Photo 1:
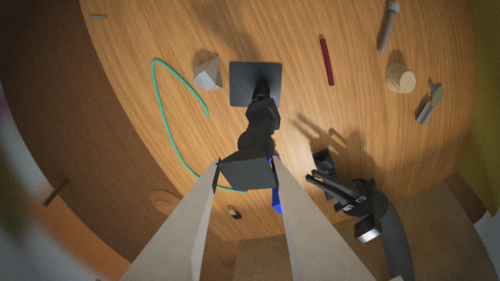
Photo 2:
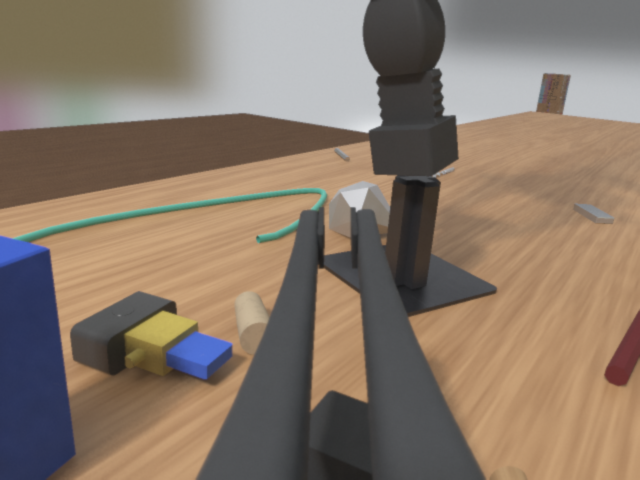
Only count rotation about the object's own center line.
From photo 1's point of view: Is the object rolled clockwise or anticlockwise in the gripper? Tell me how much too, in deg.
21.3° anticlockwise

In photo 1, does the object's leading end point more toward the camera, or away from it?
away

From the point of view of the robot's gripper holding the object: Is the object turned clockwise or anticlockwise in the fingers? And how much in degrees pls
21.3° anticlockwise
